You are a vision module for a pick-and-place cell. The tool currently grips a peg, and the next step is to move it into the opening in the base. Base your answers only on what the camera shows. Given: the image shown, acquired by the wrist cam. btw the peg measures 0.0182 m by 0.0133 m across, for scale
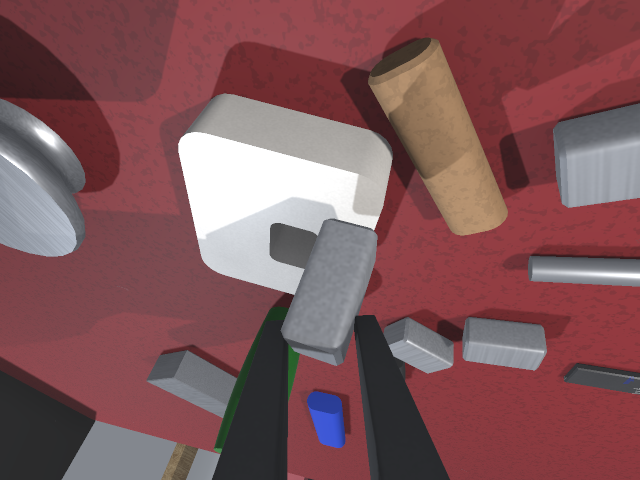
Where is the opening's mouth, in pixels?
(293, 247)
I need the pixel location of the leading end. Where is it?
(352, 238)
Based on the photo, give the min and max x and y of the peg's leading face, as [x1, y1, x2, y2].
[329, 217, 374, 257]
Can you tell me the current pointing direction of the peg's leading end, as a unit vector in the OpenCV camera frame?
[0.33, -0.86, 0.39]
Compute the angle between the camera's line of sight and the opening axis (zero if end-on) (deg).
54 degrees
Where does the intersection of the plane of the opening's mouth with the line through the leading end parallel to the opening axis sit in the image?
(359, 209)
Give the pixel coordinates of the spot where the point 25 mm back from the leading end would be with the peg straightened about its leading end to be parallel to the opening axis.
(329, 327)
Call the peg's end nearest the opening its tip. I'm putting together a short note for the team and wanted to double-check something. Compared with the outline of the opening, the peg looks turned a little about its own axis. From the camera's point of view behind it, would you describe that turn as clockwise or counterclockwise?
Counterclockwise
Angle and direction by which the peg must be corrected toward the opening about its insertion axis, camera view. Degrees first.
9° clockwise
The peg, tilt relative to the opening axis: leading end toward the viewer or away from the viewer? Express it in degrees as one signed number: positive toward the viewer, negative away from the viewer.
14
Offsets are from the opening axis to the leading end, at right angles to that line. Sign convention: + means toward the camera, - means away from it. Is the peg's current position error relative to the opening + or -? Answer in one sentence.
The error is +.
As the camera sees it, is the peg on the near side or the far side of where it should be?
the near side
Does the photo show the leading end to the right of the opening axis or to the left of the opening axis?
right
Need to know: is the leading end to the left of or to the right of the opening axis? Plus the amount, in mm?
right, 15.0 mm
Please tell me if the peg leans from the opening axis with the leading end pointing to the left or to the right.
right
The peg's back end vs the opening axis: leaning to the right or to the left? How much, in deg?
left, 3 degrees
